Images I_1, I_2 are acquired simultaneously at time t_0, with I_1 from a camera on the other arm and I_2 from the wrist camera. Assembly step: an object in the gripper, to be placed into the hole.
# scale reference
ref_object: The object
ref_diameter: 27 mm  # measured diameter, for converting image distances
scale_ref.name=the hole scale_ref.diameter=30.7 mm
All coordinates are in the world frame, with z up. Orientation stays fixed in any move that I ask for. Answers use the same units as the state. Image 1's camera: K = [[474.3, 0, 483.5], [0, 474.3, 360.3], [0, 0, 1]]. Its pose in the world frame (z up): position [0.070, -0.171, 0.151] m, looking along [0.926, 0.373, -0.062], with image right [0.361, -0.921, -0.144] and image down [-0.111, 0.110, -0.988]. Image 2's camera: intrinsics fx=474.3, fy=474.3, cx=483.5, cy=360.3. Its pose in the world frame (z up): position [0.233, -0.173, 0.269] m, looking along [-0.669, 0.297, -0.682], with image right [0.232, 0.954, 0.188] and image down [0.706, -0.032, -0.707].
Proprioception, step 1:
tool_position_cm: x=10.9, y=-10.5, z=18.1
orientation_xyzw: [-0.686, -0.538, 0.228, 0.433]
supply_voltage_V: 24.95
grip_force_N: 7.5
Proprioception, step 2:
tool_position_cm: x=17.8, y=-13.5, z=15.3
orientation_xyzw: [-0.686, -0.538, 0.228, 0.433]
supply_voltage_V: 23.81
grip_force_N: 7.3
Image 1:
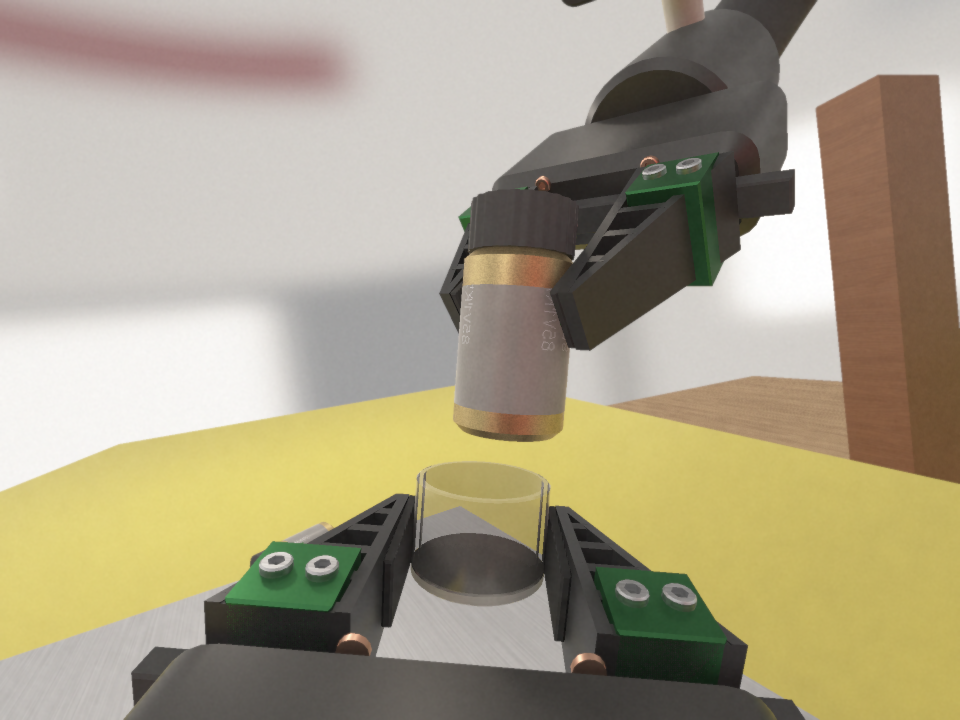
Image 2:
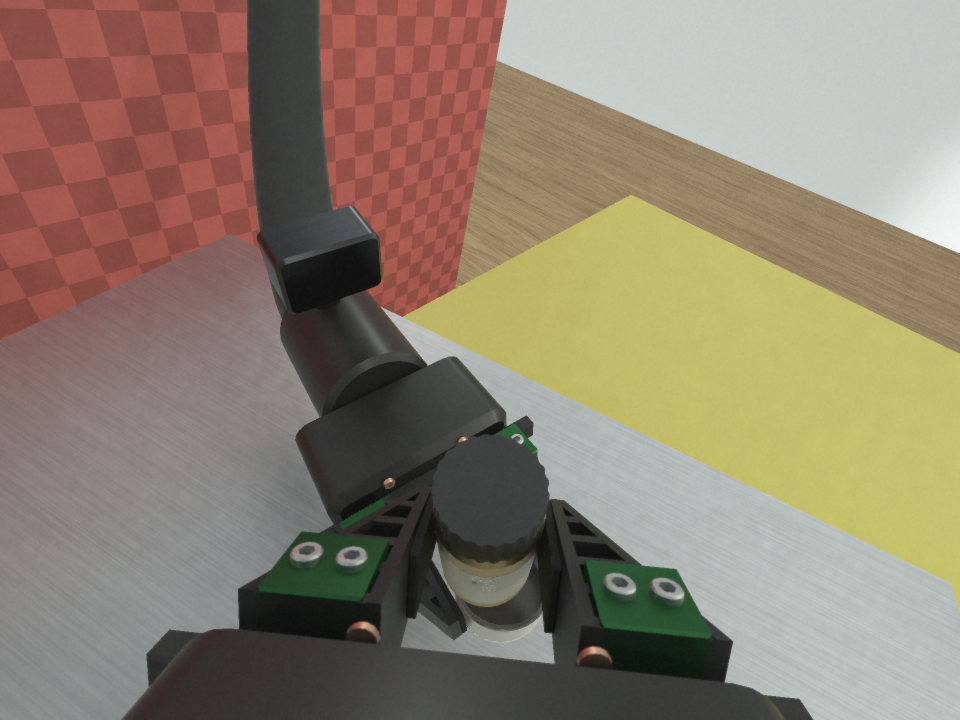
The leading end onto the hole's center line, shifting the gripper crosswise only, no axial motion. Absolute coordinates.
x=18.0, y=-12.9, z=15.4
